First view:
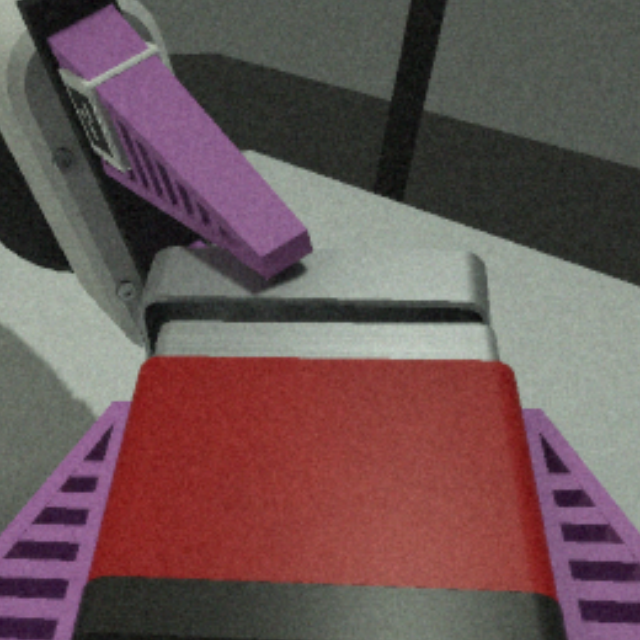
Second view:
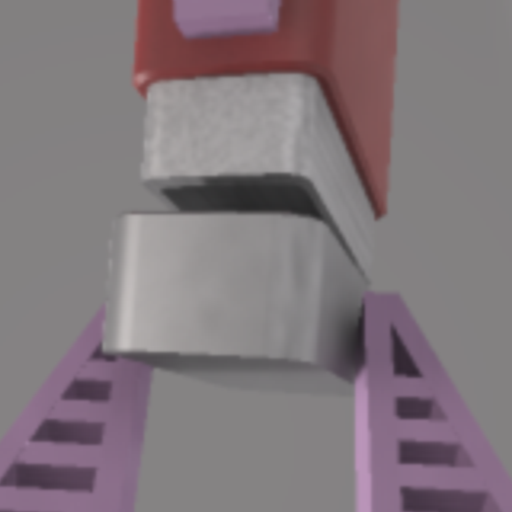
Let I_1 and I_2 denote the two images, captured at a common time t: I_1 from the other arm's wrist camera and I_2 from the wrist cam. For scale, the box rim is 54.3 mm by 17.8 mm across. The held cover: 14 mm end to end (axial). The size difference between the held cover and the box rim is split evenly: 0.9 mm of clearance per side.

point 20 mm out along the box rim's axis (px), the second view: [264, 401]
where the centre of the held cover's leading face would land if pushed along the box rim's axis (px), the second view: [270, 237]
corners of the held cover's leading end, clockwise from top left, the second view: [99, 210], [320, 211], [382, 305], [237, 300]
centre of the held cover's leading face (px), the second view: [268, 267]
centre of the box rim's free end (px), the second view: [274, 242]
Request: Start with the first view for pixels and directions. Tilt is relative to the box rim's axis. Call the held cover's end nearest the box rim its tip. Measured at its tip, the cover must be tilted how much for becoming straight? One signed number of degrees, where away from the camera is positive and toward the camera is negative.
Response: -1.5°
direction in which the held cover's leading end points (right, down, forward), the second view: [0.08, -1.00, -0.01]
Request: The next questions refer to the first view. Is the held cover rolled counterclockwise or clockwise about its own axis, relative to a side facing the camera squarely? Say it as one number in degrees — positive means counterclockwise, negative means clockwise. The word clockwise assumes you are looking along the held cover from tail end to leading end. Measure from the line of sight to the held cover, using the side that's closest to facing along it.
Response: -5.1
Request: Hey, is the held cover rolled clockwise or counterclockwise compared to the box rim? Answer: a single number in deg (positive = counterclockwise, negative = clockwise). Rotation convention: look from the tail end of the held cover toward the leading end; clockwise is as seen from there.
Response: -0.7
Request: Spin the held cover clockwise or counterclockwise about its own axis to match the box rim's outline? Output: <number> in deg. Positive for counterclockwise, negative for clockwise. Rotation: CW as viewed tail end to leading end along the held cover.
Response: +0.7
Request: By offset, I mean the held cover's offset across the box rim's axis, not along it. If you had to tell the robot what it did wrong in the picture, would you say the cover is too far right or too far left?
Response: I'd say it's too far left.
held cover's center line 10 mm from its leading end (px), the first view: [313, 313]
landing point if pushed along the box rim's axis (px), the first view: [308, 365]
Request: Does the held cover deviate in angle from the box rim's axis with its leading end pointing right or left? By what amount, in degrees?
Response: 2.4° left
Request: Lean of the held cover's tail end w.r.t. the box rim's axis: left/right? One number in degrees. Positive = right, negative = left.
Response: +2.4
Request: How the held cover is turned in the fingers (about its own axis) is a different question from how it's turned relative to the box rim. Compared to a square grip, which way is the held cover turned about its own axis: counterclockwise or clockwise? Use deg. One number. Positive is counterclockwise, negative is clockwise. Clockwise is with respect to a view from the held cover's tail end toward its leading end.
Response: +12.9
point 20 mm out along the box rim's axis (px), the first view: [325, 293]
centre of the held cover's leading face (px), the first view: [309, 351]
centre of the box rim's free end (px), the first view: [323, 365]
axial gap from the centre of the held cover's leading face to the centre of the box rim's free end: 3.7 mm
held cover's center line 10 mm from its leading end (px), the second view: [262, 348]
